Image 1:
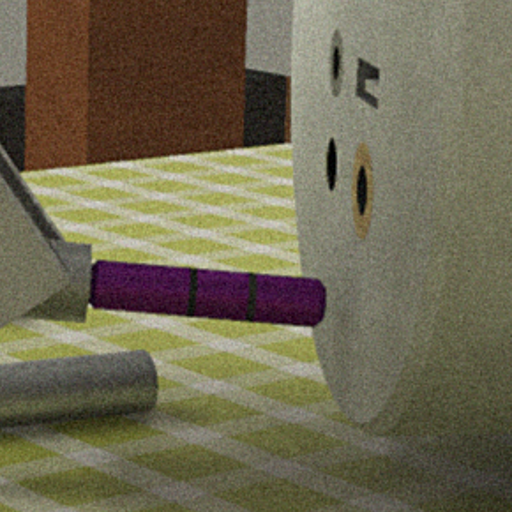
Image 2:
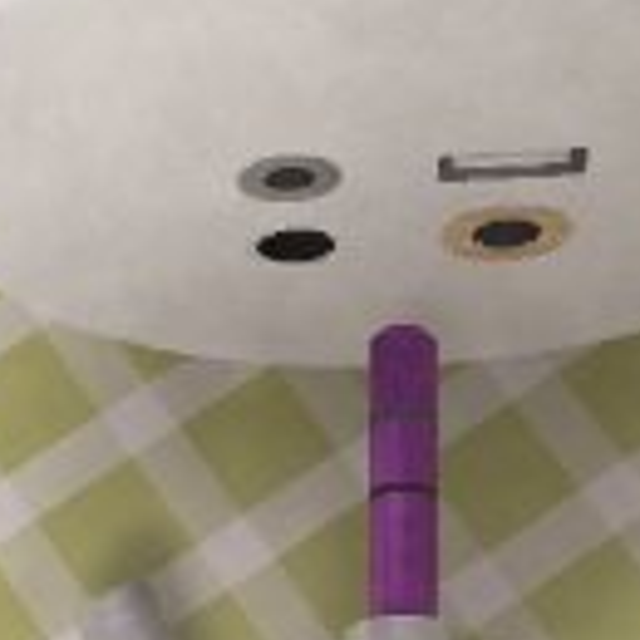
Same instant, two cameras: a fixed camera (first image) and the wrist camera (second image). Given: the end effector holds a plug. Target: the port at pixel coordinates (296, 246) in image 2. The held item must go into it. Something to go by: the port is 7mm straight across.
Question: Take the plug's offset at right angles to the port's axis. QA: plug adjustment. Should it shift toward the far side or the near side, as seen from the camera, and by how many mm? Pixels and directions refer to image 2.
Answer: Near side, 16 mm
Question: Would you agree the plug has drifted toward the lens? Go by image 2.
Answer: No
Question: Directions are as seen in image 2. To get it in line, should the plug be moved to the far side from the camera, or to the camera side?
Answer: To the camera side, 16 mm.
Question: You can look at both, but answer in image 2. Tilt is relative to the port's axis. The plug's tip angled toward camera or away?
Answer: away
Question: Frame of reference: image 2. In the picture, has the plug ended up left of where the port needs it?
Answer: No
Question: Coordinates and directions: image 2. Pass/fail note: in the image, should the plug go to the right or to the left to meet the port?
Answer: To the left
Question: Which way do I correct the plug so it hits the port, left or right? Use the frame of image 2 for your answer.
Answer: left
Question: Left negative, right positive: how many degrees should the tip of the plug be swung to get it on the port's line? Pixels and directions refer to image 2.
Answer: -4°
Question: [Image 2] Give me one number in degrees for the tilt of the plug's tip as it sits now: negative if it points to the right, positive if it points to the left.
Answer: -4°
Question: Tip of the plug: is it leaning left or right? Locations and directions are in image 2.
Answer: Right.
